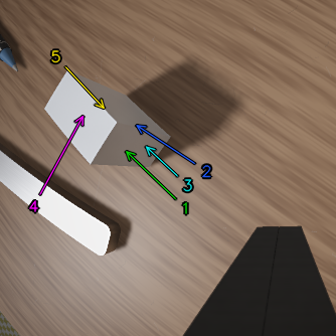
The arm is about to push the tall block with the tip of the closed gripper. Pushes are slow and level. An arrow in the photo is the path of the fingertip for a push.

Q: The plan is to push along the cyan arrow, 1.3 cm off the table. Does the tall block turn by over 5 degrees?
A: No
